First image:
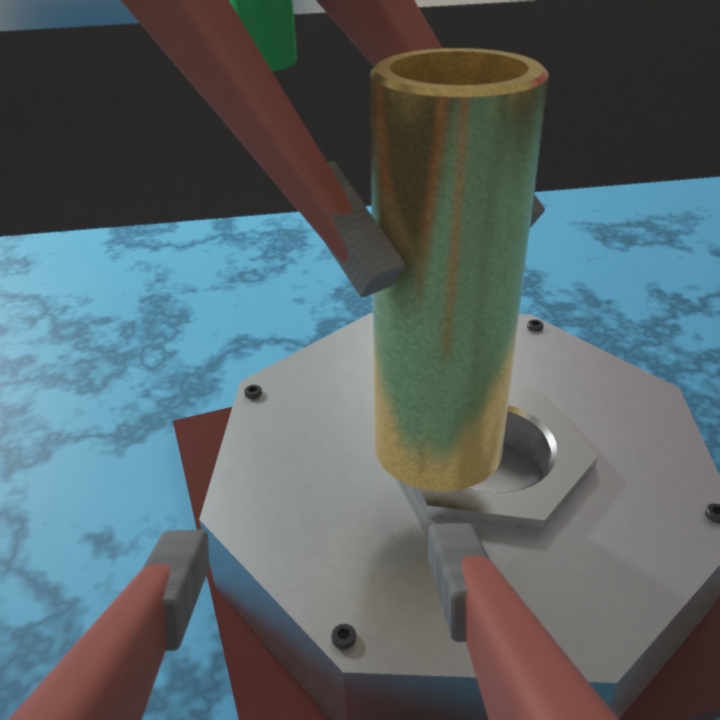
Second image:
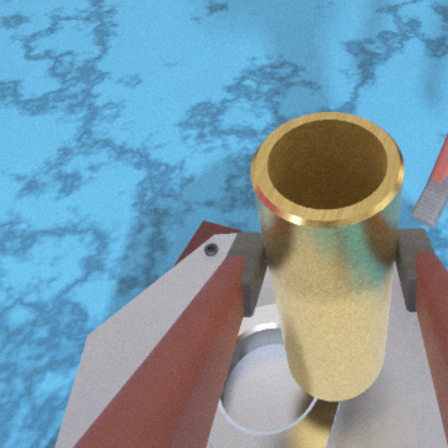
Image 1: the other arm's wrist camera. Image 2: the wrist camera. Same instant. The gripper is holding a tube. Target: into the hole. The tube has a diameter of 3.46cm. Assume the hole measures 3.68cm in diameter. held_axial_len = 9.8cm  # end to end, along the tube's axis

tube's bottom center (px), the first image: [437, 445]
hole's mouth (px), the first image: [490, 444]
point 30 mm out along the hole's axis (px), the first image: [499, 365]
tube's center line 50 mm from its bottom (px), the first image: [446, 284]
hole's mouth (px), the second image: [269, 374]
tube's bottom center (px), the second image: [336, 348]
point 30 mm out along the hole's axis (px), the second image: [262, 335]
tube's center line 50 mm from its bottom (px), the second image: [332, 273]
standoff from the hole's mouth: 16 mm
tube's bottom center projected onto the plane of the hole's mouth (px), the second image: [335, 367]
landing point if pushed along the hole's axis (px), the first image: [435, 485]
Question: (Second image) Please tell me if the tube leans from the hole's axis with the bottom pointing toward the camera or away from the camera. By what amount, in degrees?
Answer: away, 1.4°
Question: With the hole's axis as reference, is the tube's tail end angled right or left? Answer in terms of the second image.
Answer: left
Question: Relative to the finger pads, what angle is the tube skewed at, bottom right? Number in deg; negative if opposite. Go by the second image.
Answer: 0.0
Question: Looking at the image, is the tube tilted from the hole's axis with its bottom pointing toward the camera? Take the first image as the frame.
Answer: yes
